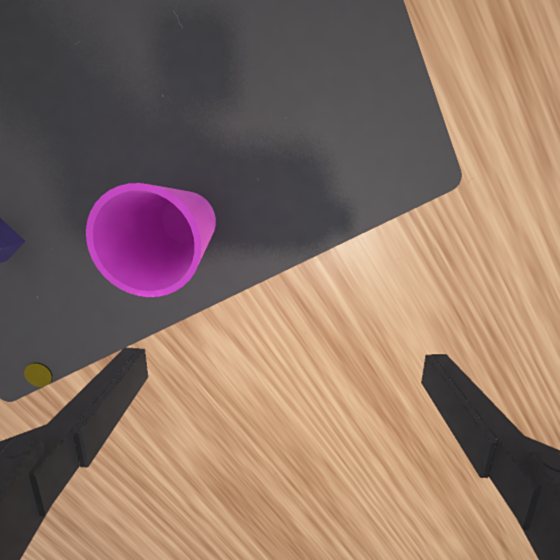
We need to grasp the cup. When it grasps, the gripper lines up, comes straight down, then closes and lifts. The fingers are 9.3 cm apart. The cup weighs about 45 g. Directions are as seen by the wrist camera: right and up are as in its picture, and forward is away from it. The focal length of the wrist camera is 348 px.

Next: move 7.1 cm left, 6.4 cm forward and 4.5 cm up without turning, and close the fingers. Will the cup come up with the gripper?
No.

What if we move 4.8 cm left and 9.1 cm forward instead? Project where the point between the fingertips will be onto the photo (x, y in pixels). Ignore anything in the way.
[202, 328]

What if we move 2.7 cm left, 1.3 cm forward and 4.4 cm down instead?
[211, 474]

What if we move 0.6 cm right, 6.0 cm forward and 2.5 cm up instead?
[294, 286]

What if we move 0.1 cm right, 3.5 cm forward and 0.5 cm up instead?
[286, 335]
